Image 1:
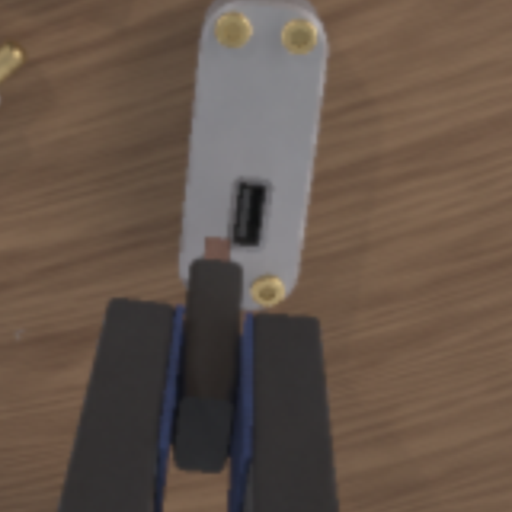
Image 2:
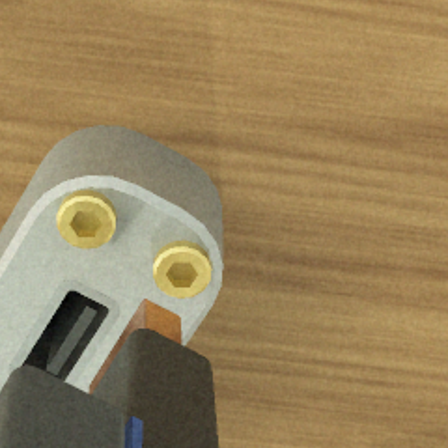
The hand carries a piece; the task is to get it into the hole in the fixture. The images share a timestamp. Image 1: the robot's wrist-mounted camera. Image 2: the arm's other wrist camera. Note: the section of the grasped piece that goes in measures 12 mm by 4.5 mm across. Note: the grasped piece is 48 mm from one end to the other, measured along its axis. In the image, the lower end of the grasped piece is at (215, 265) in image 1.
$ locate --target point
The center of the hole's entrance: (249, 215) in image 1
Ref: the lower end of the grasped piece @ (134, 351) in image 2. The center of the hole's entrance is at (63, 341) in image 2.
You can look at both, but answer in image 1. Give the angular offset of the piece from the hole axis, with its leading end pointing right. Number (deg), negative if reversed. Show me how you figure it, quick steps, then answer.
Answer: Leading end at (215, 265)
30 mm back along its center line: (208, 363)
If it were straight, that would be at (210, 350)
The difference has a component of 1.9 px left
At about 6.6 px/mm, that's 1.9 / 6.6 = 0.3 mm
Its back end leans asin(0.3 / 30) = 1° that way, so its leading end points right
Answer: +1
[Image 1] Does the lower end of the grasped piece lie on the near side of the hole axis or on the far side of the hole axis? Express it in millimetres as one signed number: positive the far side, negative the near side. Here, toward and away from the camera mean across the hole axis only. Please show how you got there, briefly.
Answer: Image 1: leading end at (215, 265), hole at (249, 215)
Image 2: leading end at (134, 351), hole at (63, 341)
Let g be the gap along the axis, d the offset away from image 1's camera, and s the offset to the right in image 1
s ≈ -6.0 mm
In image 1 it looks 9.0 mm out along the axis: 0.39 g + 0.92 d + 0.04 s = 9.0
In image 2 it looks -0.3 mm out along the axis: 0.53 g - 0.82 d - 0.21 s = -0.3
Solving: g = 7.6 mm, d = 6.8 mm
Answer: +6.8
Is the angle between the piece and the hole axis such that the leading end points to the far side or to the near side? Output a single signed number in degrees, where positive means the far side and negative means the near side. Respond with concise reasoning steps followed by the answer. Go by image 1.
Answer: If it were straight, the piece would be seen about 26° from end-on
It's seen about 31° from end-on
Its back end leans 31 - 26 = 5° to the far side, so its leading end points to the near side
Answer: -5
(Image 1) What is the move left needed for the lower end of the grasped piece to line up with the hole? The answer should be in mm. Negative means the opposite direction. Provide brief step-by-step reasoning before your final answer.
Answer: Leading end at (215, 265), hole at (249, 215)
Gap along the axis ≈ 7.7 mm
Pushed straight in, it lands at (216, 247)
Its miss has a component of 32.4 px left
Scale that way ≈ 5.41 px/mm
Offset = 32.4 / 5.41 = 6.0 mm
Answer: -6.0
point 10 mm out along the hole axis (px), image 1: (249, 237)
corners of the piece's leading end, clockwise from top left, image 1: (205, 235), (230, 237), (224, 294), (199, 292)
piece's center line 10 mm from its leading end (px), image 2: (133, 399)
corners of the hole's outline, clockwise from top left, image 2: (70, 287), (111, 309), (57, 392), (16, 372)
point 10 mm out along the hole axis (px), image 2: (54, 391)
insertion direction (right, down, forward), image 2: [0.04, -0.41, 0.91]
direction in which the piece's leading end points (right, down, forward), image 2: [0.00, -0.34, 0.94]
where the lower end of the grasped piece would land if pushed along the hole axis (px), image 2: (138, 314)
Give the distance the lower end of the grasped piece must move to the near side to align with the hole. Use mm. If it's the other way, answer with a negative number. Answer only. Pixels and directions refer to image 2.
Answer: -4.7
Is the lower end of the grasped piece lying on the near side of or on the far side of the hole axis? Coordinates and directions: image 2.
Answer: near side
